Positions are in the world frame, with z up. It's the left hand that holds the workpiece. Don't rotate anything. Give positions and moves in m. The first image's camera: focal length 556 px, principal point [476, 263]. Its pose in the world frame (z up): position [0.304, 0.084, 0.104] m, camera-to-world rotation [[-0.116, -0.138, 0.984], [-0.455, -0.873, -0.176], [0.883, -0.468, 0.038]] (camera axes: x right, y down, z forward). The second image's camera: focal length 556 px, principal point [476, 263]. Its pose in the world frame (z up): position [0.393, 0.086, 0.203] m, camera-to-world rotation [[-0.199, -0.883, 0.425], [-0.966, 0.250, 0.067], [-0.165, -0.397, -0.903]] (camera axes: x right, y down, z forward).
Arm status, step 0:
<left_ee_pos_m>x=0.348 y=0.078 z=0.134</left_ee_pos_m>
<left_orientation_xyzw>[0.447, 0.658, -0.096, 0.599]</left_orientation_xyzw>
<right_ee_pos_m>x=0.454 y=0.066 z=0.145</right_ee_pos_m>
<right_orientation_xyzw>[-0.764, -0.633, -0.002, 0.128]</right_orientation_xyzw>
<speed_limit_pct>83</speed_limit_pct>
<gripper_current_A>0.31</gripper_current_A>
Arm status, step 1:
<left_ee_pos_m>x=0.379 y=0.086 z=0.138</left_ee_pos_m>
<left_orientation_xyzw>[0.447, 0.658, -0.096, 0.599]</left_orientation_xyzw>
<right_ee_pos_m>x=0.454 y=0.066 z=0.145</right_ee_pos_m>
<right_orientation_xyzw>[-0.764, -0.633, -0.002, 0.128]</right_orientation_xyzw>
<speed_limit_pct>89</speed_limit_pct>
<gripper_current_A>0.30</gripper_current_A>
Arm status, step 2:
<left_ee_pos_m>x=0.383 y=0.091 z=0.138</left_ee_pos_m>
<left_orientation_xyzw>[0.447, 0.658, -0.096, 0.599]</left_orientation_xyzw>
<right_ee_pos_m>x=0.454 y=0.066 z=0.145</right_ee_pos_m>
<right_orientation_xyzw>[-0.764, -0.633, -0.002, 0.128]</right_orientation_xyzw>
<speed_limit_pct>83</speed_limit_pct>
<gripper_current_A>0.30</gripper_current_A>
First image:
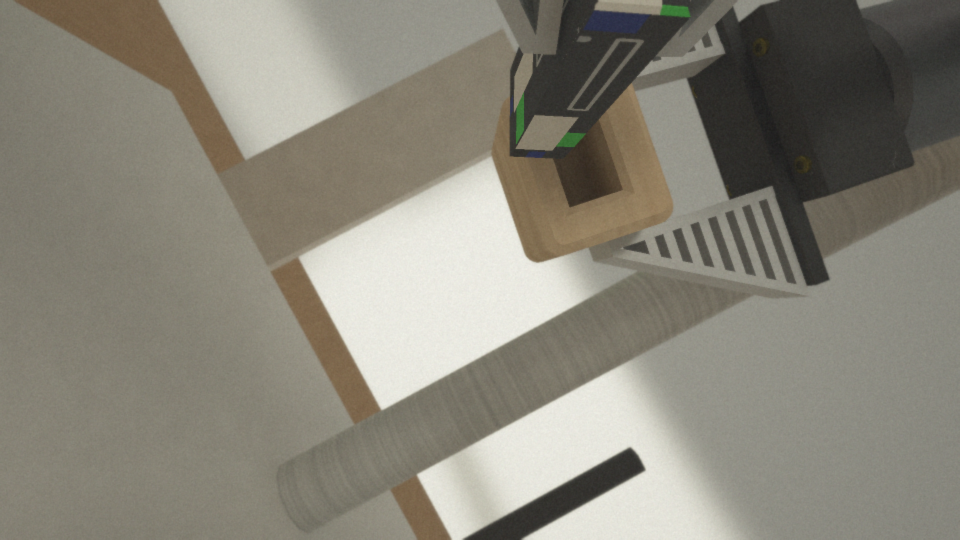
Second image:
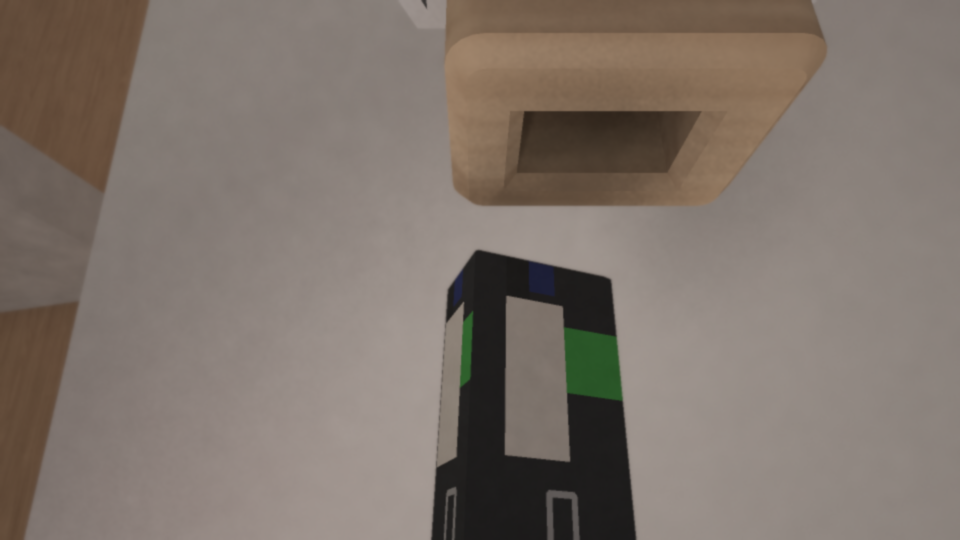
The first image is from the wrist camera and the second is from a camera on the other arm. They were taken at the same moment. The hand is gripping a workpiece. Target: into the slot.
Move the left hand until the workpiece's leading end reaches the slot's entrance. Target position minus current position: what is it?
x=0.010 y=-0.013 z=0.009
